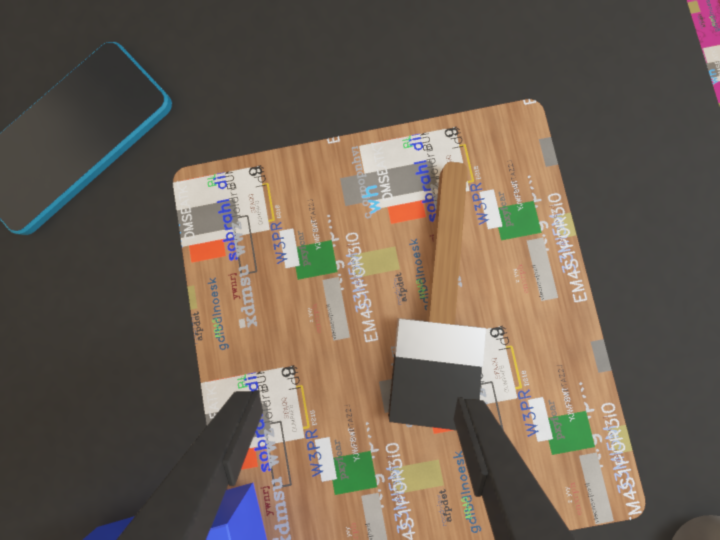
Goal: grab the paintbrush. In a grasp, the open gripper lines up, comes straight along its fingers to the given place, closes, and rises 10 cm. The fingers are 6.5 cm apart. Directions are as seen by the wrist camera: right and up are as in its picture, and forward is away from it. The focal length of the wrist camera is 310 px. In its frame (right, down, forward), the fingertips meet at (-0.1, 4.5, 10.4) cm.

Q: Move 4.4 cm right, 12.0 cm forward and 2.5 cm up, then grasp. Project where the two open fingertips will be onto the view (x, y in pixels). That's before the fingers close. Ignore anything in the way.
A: (375, 296) and (465, 299)

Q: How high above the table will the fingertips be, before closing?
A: 0.9 cm

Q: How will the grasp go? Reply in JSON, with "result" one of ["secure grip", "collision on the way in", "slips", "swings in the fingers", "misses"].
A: {"result": "secure grip"}

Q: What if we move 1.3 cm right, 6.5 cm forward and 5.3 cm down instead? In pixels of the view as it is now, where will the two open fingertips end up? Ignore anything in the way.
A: (323, 447) and (443, 452)

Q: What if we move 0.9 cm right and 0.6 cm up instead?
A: (288, 383) and (482, 390)
